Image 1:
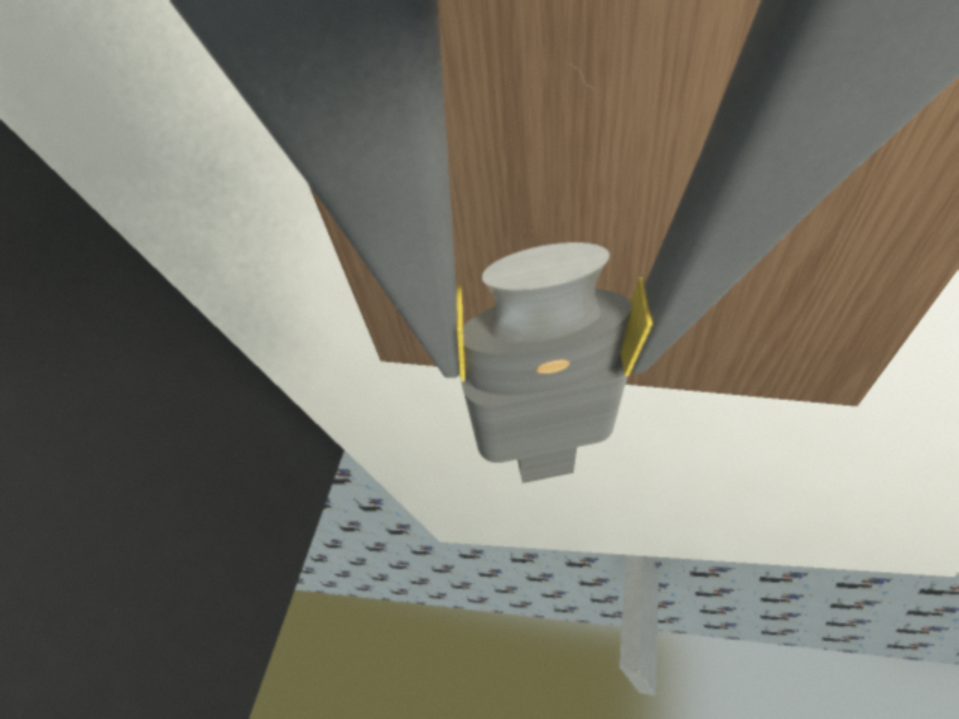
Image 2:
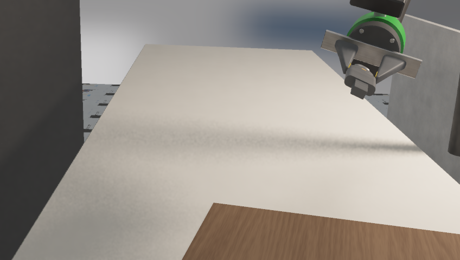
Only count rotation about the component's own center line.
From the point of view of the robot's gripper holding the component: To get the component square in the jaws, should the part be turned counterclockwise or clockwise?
clockwise
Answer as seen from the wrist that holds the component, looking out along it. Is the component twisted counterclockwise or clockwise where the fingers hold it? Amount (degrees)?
counterclockwise, 9°
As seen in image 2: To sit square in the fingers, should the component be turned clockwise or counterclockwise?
counterclockwise
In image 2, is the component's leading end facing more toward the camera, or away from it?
toward
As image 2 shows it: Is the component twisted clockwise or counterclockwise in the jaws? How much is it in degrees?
clockwise, 9°
